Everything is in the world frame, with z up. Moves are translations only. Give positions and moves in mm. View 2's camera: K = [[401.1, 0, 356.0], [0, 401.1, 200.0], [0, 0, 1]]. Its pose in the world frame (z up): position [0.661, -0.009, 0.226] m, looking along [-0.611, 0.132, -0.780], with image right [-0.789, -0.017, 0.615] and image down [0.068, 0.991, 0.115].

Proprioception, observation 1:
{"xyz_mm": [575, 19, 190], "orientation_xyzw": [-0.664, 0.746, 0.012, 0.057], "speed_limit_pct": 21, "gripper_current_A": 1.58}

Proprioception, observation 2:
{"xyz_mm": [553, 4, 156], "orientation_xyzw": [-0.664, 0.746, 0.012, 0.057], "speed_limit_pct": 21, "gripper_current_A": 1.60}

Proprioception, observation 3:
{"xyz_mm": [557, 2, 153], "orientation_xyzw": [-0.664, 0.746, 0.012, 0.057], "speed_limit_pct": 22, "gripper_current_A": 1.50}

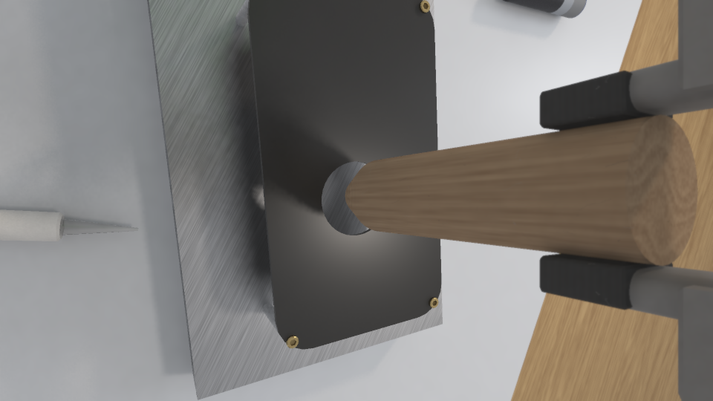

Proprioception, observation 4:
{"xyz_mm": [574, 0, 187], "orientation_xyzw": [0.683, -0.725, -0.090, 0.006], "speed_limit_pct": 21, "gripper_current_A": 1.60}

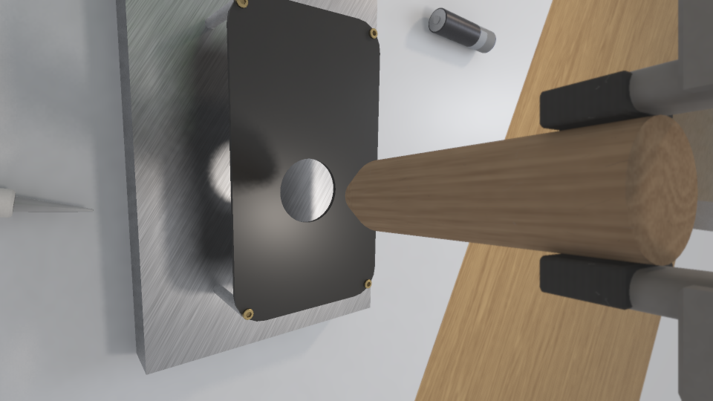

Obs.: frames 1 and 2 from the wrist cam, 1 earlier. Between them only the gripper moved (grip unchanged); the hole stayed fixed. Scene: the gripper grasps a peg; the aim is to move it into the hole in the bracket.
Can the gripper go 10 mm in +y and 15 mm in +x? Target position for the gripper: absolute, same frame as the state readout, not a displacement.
[589, 10, 187]
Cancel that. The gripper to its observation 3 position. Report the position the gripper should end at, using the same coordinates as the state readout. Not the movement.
[557, 2, 153]
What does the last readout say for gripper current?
1.60 A
